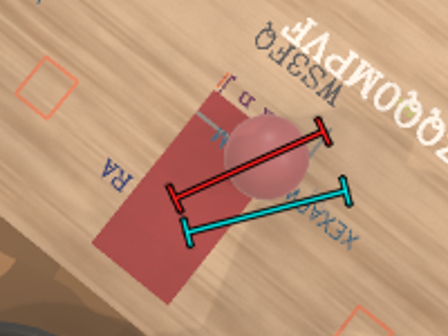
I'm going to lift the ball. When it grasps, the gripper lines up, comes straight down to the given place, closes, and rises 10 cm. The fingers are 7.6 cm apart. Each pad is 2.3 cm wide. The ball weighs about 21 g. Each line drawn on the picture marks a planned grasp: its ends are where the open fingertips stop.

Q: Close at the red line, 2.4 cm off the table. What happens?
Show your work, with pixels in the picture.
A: Open fingertips: (174, 198) and (323, 131)
Way in: clear.
The fingers overlap it by 1.7 cm from their tips.
Width at the pads: 3.8 cm
Once gripped, the pads press on it about 10° from head-on.
Weight: about 21 g
Center of mass: (266, 157), 0.1 cm horizontally from the middle of where it's gripped
The pads can hold that.
Answer: It's held firmly, and lifts cleanly.
